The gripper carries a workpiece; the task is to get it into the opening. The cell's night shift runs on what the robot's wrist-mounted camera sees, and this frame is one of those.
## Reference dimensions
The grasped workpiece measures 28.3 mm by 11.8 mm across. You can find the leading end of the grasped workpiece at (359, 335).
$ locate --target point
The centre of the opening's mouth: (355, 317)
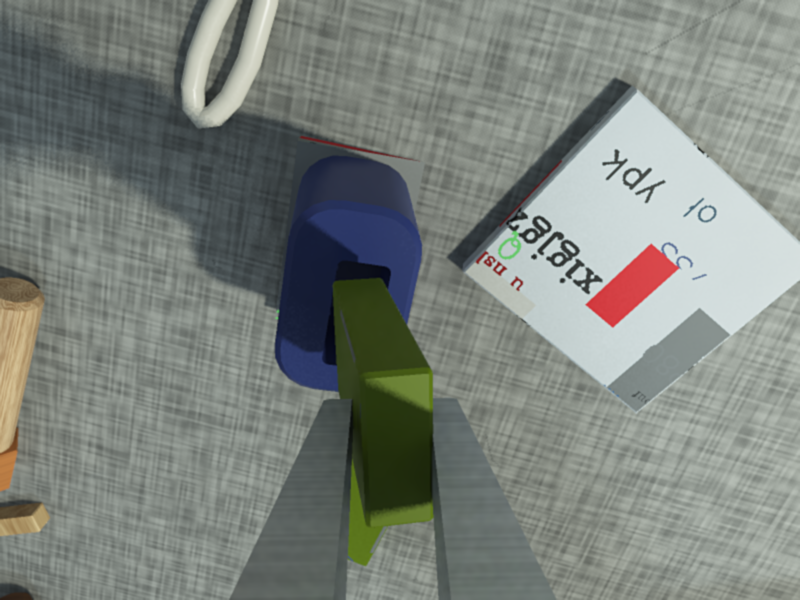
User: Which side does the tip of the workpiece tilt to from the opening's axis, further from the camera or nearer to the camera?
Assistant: further
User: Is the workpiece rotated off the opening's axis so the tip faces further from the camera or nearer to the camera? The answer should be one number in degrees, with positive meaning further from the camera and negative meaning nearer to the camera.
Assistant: 9
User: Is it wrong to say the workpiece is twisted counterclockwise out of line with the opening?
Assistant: No
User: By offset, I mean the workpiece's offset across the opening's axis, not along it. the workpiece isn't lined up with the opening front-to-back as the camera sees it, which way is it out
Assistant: forward, toward the camera
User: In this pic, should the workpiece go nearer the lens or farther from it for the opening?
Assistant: Farther
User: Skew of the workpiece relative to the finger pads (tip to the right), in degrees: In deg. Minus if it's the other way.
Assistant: -9
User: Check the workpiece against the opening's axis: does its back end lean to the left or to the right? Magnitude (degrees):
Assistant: right, 6°
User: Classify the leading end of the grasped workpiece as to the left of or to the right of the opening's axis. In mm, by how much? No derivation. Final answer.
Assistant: right, 1 mm
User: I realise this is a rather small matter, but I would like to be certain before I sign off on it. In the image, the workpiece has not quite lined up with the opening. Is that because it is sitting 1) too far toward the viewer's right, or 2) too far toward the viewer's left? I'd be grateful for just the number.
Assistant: 1
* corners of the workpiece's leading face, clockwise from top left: (335, 283), (379, 280), (382, 385), (341, 389)
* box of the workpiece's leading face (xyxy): [335, 280, 382, 389]
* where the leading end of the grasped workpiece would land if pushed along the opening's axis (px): (359, 312)
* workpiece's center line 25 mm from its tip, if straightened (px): (361, 395)
